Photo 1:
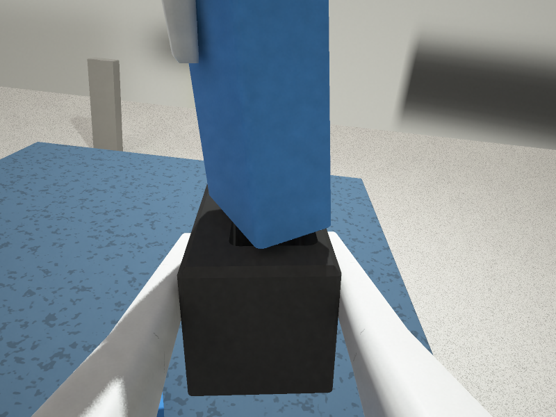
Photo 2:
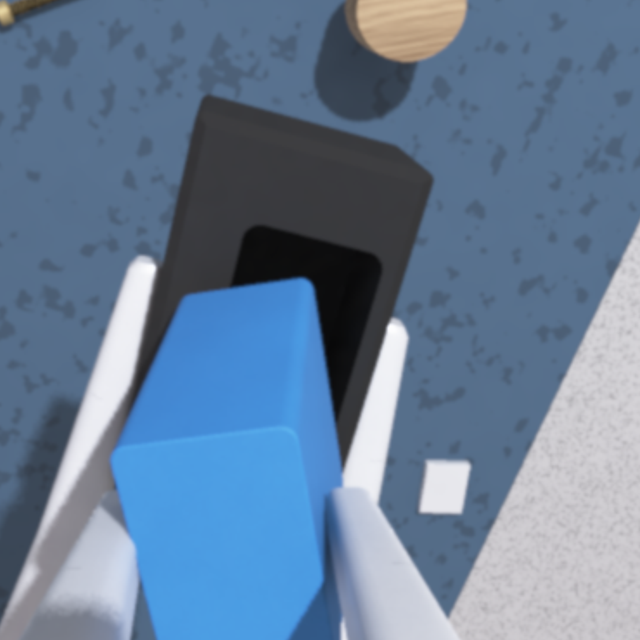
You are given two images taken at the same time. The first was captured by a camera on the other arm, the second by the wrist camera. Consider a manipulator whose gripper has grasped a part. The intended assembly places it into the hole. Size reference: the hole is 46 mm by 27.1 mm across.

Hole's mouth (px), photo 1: [271, 214]
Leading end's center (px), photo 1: [264, 208]
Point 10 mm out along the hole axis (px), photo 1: [271, 187]
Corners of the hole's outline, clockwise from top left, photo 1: [235, 191], [304, 191], [319, 245], [228, 246]
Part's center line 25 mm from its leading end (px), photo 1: [258, 134]
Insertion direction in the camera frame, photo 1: [-0.01, 0.92, 0.39]
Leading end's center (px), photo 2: [264, 396]
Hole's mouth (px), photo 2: [285, 354]
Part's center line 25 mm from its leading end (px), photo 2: [254, 453]
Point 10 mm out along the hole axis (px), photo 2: [288, 370]
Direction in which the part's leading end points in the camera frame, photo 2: [0.06, -0.45, 0.89]
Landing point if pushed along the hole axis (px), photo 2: [263, 387]
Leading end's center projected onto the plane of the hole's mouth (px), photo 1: [264, 223]
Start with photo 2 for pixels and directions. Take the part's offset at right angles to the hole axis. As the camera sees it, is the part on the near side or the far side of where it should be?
the far side
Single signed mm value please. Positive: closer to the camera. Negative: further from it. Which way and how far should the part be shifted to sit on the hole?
6.0
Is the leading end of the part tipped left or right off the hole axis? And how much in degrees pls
6° right
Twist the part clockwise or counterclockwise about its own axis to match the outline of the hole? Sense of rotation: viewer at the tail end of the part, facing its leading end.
Clockwise
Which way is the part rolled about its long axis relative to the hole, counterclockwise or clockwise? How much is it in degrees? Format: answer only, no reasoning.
24° counterclockwise
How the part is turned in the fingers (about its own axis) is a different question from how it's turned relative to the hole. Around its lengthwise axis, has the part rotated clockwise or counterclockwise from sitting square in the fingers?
Counterclockwise
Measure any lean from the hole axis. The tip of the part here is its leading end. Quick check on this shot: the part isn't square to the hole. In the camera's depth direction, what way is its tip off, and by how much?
Toward the camera, 3°
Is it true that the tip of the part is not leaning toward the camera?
No
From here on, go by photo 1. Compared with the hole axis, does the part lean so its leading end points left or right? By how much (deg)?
4° right
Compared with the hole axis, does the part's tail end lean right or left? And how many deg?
4° left
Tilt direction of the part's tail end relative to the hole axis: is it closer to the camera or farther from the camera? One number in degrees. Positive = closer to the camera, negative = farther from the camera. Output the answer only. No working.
5
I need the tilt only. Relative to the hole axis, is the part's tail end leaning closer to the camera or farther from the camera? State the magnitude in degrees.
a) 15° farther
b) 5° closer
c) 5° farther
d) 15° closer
b
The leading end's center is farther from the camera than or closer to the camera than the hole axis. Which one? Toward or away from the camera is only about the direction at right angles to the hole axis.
Closer
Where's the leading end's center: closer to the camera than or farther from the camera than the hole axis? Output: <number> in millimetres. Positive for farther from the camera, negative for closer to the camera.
-7.4
